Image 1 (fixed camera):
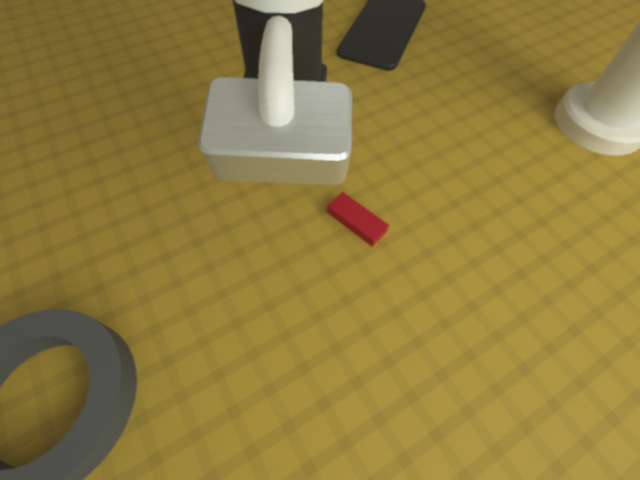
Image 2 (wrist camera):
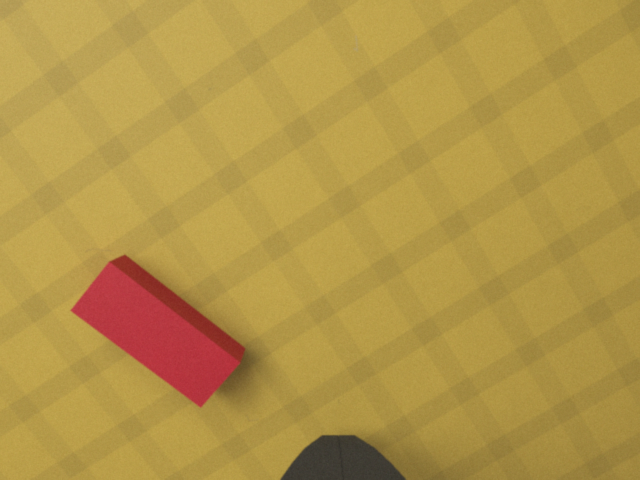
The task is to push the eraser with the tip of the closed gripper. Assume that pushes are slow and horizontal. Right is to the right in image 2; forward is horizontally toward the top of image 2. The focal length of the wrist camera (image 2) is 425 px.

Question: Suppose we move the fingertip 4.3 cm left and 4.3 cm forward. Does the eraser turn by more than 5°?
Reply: Yes

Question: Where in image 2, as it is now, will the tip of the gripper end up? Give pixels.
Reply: [211, 325]
